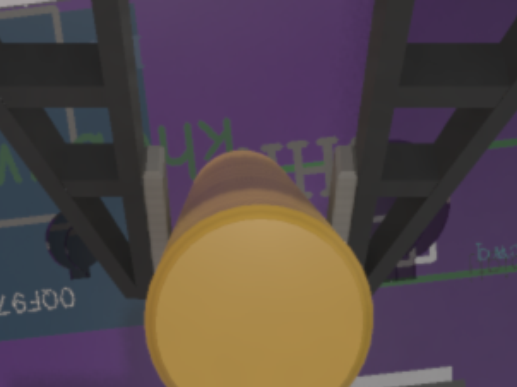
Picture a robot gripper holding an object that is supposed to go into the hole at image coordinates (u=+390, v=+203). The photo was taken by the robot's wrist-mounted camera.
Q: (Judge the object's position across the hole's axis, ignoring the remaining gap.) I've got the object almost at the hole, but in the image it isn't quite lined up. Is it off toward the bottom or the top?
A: bottom
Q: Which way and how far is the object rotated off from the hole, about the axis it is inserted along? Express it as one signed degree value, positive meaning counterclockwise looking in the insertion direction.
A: -6°
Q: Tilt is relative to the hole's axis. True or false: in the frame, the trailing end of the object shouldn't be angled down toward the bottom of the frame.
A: True
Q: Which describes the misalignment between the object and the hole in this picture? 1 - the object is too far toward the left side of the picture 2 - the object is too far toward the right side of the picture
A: 1
